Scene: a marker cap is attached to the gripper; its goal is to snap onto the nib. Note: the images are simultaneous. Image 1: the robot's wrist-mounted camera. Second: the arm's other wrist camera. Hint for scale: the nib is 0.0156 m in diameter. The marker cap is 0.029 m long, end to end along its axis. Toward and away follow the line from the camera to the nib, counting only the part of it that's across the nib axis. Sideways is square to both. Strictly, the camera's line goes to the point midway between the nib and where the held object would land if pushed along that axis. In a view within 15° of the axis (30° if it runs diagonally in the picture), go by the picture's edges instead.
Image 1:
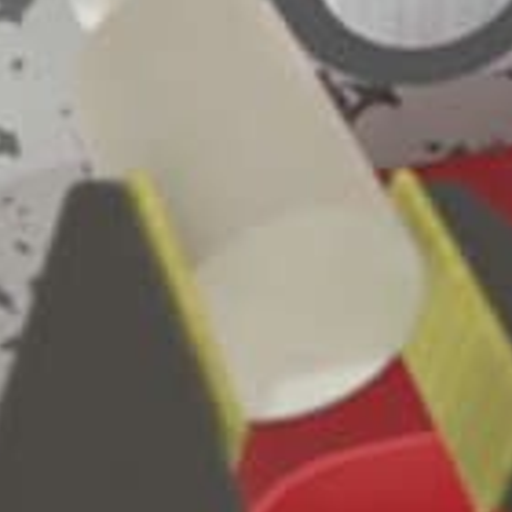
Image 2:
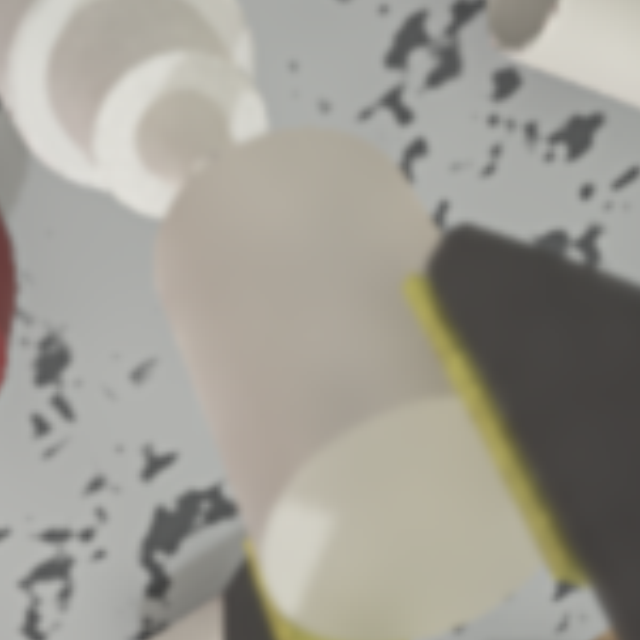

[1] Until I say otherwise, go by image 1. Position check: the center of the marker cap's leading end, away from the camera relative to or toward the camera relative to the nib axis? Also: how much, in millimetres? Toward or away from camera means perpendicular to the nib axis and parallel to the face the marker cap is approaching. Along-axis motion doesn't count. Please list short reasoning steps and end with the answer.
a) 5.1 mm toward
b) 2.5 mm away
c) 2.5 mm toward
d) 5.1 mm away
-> Image 1: leading end at (180, 76), nib at (159, 44)
Image 2: leading end at (286, 244), nib at (216, 183)
Let g be the gap along the axis, d the offset away from image 1's camera, and s the offset to the right in image 1
s ≈ 1.1 mm
In image 1 it looks 2.9 mm out along the axis: 0.57 g + 0.82 d - 0.01 s = 2.9
In image 2 it looks 6.3 mm out along the axis: 0.49 g - 0.5 d + 0.71 s = 6.3
Solving: g = 8.7 mm, d = -2.5 mm
=> c

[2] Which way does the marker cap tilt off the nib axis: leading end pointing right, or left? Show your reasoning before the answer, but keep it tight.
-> Leading end at (180, 76)
20 mm back along its center line: (255, 233)
If it were straight, that would be at (216, 236)
The difference has a component of 39.4 px right
At about 13.59 px/mm, that's 39.4 / 13.59 = 2.9 mm
Its rear end leans asin(2.9 / 20) = 8° that way, so its leading end points left
=> Left
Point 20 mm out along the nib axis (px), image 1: (191, 189)
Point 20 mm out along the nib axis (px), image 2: (307, 308)
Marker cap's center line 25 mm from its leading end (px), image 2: (399, 480)
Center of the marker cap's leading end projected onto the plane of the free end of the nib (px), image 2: (248, 194)
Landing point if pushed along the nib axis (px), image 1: (166, 19)
